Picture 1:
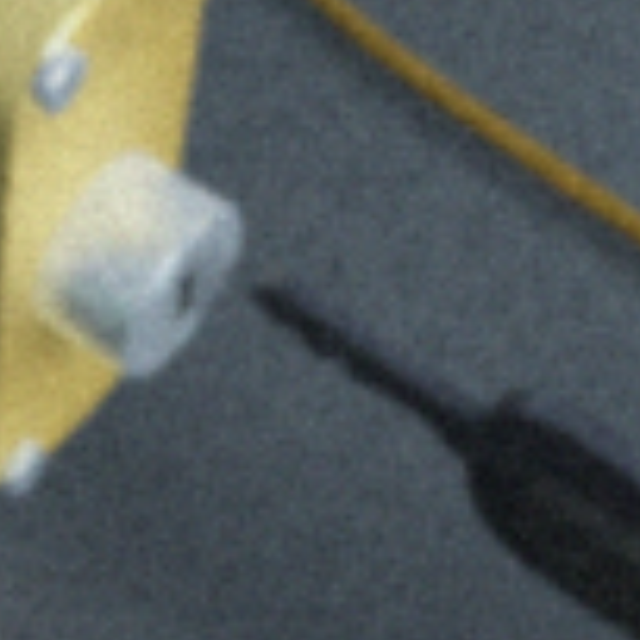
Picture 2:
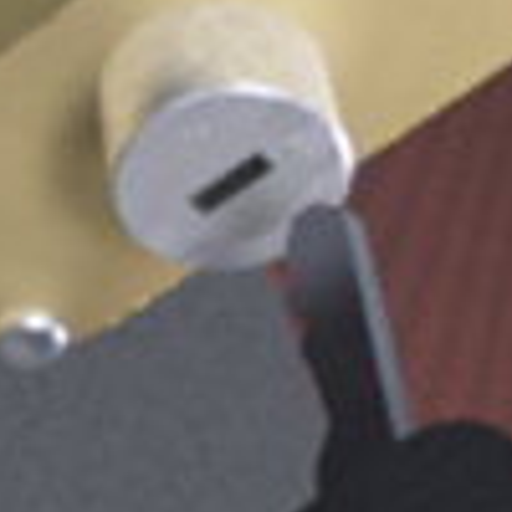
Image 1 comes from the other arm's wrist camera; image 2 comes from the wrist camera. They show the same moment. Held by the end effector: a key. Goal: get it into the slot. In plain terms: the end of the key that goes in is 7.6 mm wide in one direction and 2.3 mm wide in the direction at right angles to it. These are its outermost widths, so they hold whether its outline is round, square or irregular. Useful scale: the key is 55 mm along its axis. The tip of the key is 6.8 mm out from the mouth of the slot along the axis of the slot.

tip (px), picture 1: (255, 283)
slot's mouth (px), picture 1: (185, 294)
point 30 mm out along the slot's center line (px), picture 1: (424, 446)
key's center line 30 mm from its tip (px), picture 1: (494, 448)
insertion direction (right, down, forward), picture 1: [-0.78, -0.53, 0.35]
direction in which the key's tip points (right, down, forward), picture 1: [-0.75, -0.56, 0.36]
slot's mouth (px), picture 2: (231, 183)
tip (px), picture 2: (311, 216)
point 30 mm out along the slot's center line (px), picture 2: (287, 459)
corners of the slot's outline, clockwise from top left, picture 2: (184, 199), (258, 149), (277, 167), (204, 216)
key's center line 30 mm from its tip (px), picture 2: (371, 503)
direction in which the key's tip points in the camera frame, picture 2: [-0.05, -0.54, 0.84]
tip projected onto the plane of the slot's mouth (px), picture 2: (297, 162)
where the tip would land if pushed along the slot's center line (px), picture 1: (202, 250)
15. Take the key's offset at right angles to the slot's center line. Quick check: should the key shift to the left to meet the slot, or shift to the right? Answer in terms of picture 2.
It should shift to the left.
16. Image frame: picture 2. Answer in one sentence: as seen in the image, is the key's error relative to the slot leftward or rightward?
Its error is rightward.
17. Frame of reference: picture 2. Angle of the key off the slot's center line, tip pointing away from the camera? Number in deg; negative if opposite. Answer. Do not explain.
+2
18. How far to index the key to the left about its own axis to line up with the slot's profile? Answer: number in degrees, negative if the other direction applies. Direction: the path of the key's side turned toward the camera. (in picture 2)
-5
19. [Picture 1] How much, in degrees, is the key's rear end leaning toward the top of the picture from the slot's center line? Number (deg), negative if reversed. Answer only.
-3
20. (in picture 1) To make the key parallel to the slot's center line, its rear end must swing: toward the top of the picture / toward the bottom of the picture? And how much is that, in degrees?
up, 3°
